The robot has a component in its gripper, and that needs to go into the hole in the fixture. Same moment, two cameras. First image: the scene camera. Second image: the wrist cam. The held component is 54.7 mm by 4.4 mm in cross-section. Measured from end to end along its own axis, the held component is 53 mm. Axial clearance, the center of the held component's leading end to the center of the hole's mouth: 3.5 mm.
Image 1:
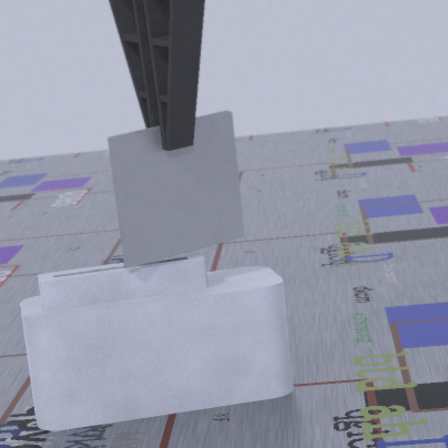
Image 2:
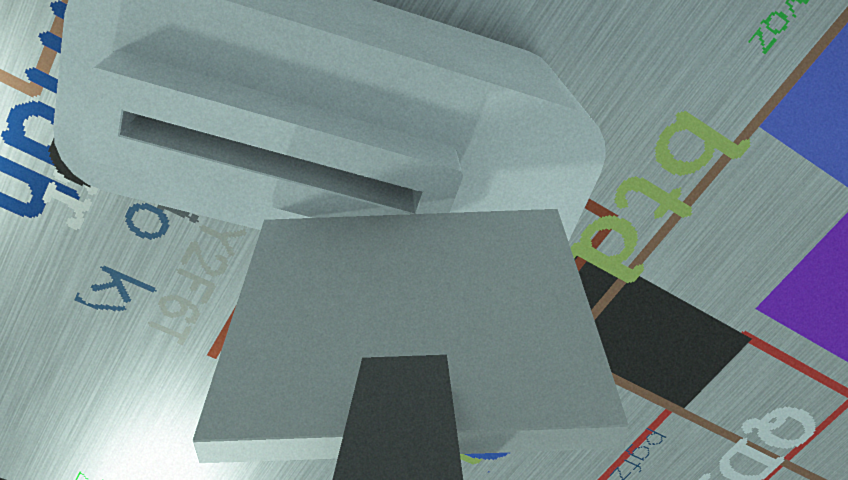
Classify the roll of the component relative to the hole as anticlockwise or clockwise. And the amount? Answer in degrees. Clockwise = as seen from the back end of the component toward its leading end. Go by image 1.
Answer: anticlockwise, 20°

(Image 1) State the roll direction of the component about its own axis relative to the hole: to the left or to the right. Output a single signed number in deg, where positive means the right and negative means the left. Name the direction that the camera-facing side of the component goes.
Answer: +20

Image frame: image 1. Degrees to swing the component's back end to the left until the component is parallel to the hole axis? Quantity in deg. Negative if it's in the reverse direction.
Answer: 0

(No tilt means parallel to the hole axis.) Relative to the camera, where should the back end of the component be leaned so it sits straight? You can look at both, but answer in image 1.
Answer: Away from the camera
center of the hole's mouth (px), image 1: (121, 267)
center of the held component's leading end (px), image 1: (185, 251)
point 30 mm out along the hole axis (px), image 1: (112, 194)
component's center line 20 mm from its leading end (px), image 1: (180, 203)
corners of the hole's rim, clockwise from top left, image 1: (53, 275), (186, 256), (188, 258), (54, 277)
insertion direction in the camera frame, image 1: [0.11, 0.97, 0.21]
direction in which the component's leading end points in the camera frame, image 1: [0.11, 0.95, 0.30]
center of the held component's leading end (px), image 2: (411, 223)
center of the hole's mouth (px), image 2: (276, 165)
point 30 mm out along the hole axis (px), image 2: (252, 244)
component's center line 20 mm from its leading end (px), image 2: (411, 288)
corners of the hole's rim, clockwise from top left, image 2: (122, 110), (422, 192), (415, 214), (119, 135)
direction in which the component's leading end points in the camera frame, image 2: [-0.02, -0.54, 0.84]
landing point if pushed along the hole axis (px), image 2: (410, 215)
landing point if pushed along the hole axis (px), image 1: (186, 259)
